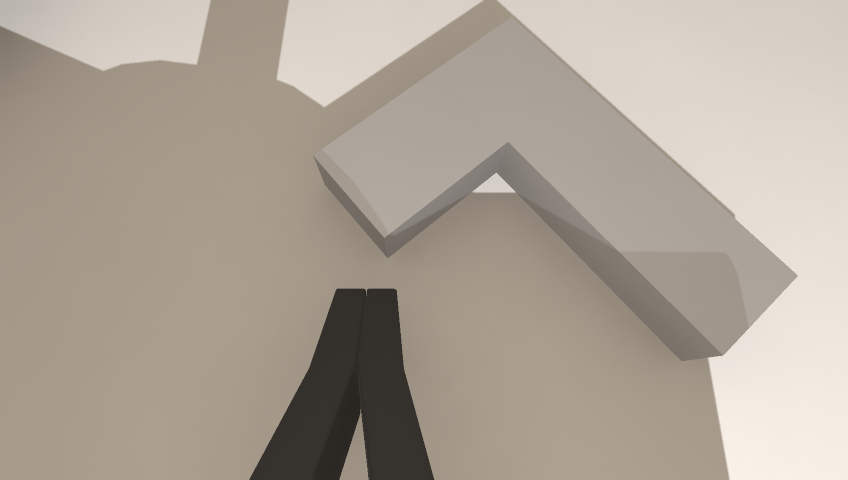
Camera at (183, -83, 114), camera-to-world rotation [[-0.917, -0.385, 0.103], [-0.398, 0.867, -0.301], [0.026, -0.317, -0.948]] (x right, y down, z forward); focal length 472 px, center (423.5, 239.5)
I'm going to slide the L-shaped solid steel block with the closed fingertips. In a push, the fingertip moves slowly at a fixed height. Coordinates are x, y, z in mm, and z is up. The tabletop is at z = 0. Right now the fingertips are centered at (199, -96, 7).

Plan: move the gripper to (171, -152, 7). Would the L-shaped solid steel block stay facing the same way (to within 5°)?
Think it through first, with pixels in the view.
The push goes from (367, 313) to (561, 157).
In the view, it goes mostly right.
The center of mass is at (539, 176).
The push's line passes through the center of mass.
Pushing right, through the center of mass, slides it with almost no turn.
Answer: Yes.
